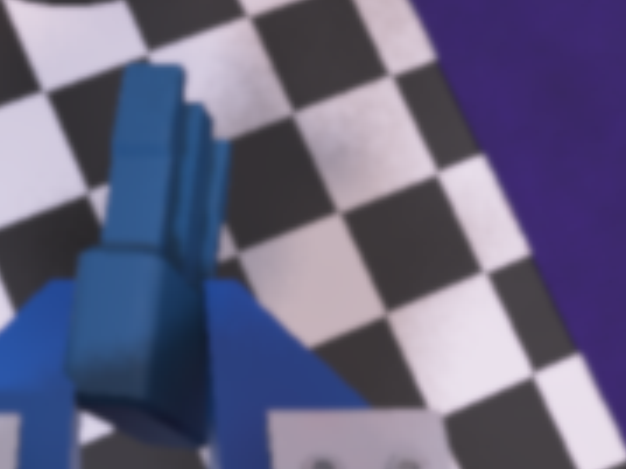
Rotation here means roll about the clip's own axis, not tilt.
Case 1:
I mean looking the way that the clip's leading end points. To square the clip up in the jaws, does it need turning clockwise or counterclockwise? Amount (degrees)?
Clockwise, 17 deg
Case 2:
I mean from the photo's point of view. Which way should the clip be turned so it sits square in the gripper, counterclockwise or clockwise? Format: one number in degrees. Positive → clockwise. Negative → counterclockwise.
17
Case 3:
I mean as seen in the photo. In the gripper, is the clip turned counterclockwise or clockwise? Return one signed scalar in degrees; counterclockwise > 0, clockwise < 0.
17
